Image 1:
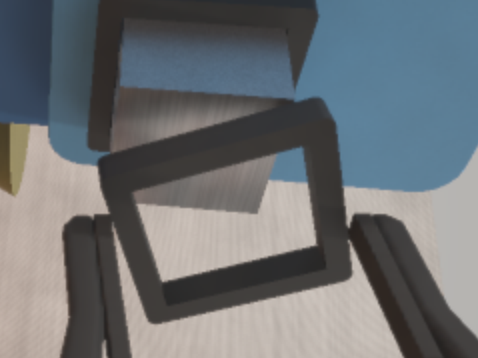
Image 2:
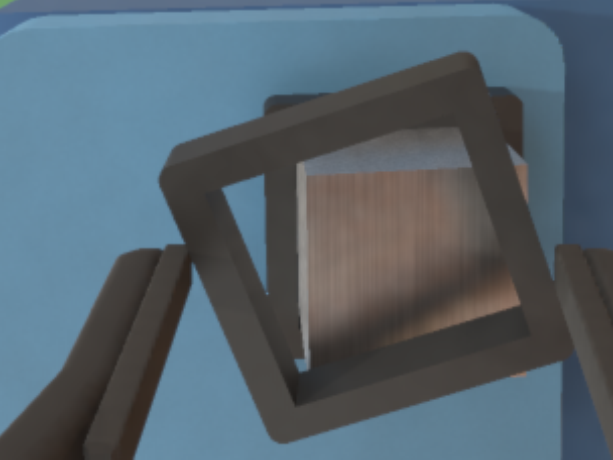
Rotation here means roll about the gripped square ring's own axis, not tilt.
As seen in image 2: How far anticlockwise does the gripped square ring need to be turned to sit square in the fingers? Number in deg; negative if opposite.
-19
